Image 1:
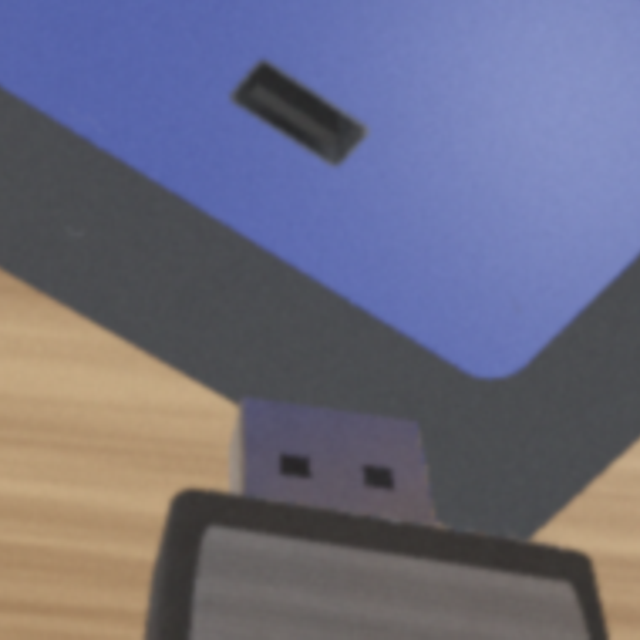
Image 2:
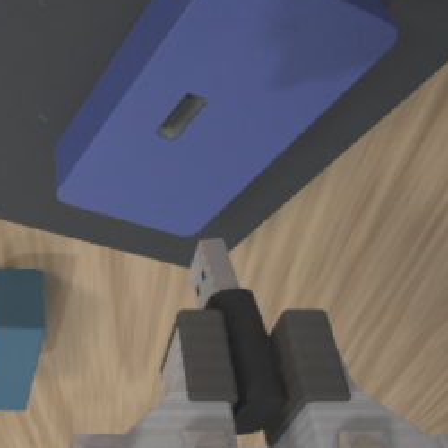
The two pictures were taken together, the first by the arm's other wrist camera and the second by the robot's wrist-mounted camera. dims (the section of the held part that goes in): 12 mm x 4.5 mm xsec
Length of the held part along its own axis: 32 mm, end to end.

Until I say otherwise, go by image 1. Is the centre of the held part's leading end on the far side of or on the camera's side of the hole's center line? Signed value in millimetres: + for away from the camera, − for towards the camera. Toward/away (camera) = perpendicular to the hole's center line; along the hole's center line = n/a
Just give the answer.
1

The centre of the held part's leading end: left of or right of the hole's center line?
right

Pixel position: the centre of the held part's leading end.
(322, 434)

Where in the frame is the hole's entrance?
(300, 114)

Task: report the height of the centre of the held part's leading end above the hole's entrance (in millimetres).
37

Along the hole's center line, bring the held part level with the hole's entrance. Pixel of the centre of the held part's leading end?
(314, 124)

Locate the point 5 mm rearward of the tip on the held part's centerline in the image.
(328, 492)

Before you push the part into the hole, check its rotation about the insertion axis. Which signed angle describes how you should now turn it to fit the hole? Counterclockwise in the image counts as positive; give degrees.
-25°

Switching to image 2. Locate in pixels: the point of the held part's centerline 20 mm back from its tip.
(235, 352)

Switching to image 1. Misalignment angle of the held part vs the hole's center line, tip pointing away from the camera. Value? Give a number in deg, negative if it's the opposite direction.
5

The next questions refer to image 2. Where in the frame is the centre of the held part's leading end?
(204, 256)

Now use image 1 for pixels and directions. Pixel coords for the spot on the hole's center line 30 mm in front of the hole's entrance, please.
(302, 349)

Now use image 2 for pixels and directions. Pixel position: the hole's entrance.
(180, 117)

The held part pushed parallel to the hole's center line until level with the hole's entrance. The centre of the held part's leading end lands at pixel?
(175, 122)

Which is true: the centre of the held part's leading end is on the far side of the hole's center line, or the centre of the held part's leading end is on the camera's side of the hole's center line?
far side
